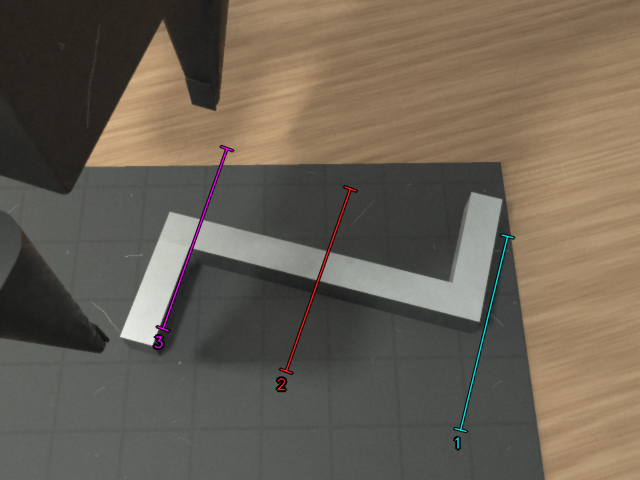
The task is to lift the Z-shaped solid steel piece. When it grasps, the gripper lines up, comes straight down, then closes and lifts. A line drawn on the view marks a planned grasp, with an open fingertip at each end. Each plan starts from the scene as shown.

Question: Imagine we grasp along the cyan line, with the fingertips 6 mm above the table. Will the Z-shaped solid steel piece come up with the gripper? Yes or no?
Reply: No

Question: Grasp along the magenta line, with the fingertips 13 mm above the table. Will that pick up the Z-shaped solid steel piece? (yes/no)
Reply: no
